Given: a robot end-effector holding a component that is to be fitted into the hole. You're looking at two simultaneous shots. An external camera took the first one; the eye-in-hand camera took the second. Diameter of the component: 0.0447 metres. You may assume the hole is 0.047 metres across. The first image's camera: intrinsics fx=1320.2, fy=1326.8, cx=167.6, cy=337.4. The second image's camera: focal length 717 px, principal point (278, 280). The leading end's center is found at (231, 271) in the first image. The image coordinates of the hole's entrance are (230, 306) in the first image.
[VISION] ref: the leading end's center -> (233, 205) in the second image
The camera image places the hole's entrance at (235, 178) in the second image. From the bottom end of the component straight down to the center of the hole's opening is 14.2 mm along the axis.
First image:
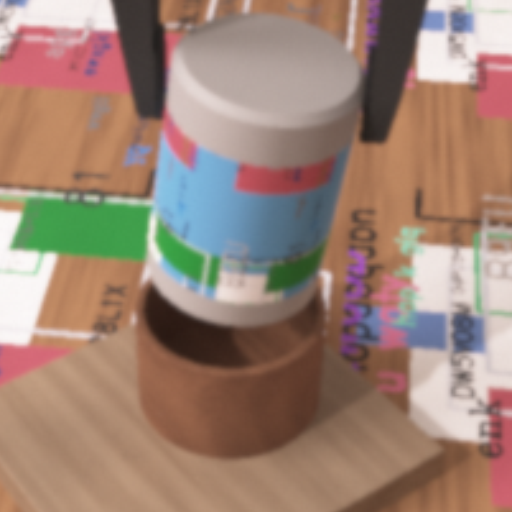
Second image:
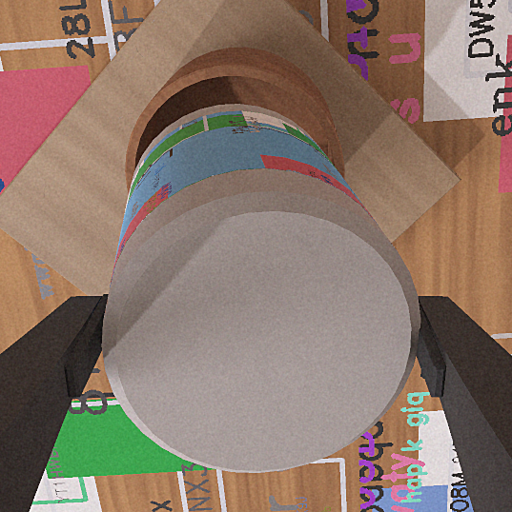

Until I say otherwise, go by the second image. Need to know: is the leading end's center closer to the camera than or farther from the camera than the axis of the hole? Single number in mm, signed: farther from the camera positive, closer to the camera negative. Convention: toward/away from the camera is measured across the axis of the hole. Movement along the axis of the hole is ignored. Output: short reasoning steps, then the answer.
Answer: The second image: leading end at (233, 205), hole at (235, 178)
The first image: leading end at (231, 271), hole at (230, 306)
Let g be the gap along the axis, d the offset away from the second image's camera, and s the offset to the right in the second image
s ≈ 0.8 mm
In the second image it looks 5.9 mm out along the axis: 0.29 g + 0.96 d - 0.01 s = 5.9
In the first image it looks 9.2 mm out along the axis: 0.74 g - 0.62 d - 0.24 s = 9.2
Solving: g = 14.2 mm, d = 1.9 mm
Final answer: +1.9

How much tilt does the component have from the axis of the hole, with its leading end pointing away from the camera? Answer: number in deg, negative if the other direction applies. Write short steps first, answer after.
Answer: Leading end at (233, 205)
50 mm back along its center line: (257, 307)
If it were straight, that would be at (215, 310)
The difference has a component of 9.0 px closer to the camera
At about 5.76 px/mm, that's 9.0 / 5.76 = 1.6 mm
Its tail end leans asin(1.6 / 50) = 2° that way, so its leading end points farther from the camera
Final answer: +2

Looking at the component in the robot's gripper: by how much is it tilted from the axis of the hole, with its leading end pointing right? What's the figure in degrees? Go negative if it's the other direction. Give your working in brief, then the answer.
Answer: Leading end at (233, 205)
50 mm back along its center line: (257, 307)
If it were straight, that would be at (215, 310)
The difference has a component of 40.3 px right
At about 6.48 px/mm, that's 40.3 / 6.48 = 6.2 mm
Its tail end leans asin(6.2 / 50) = 7° that way, so its leading end points left
Final answer: -7

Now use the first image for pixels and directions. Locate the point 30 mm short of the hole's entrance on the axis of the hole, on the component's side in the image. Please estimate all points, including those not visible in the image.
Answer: (231, 218)

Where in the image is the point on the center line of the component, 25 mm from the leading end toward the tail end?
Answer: (245, 195)

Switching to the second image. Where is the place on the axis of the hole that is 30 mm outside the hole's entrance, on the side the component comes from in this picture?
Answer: (226, 222)

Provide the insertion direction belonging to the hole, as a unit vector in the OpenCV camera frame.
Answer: [0.00, -0.42, 0.91]

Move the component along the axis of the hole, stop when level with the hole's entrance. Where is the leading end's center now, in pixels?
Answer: (237, 186)

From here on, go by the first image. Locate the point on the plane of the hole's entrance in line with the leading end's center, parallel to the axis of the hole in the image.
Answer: (230, 311)

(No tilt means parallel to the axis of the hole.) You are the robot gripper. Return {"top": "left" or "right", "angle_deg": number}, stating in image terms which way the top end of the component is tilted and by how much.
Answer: {"top": "right", "angle_deg": 7}

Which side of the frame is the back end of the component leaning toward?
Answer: Right

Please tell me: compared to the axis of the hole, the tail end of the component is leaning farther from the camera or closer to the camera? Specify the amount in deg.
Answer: 1° closer
